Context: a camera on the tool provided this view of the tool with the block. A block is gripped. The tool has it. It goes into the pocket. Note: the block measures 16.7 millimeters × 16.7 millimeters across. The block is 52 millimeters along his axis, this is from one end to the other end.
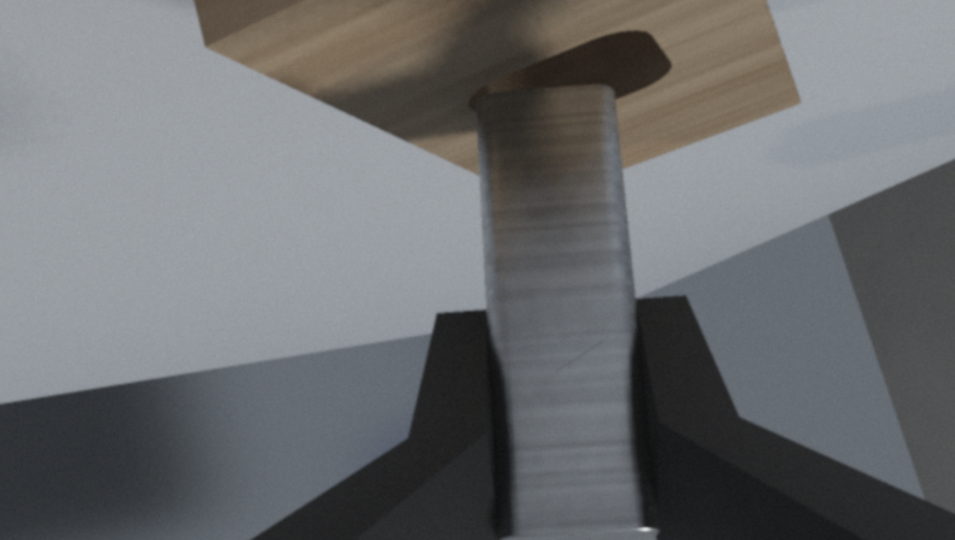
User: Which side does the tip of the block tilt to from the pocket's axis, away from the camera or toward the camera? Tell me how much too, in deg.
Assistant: Away, 11.6°
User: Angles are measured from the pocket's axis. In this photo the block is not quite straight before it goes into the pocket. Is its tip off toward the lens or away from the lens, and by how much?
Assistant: Away from the lens, 11.6°
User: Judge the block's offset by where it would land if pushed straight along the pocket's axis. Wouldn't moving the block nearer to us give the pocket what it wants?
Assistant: No
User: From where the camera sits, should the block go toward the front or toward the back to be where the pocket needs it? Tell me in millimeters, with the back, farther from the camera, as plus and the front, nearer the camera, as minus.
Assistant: +1.2 mm
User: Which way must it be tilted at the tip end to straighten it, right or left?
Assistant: left
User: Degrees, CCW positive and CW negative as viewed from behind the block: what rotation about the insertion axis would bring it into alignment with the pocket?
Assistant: 19.1°
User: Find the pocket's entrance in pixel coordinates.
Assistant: x=572, y=85
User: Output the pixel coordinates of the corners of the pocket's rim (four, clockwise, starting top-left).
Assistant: x=453, y=97, x=640, y=19, x=680, y=74, x=518, y=138
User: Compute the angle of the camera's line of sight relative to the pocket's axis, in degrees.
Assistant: 70.8°
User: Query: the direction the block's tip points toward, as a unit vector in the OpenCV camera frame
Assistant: [-0.05, -0.94, 0.33]
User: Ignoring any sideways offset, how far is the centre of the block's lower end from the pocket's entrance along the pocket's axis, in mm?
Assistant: 3.9 mm
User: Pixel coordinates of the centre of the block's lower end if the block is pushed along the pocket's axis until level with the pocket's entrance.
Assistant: x=537, y=93
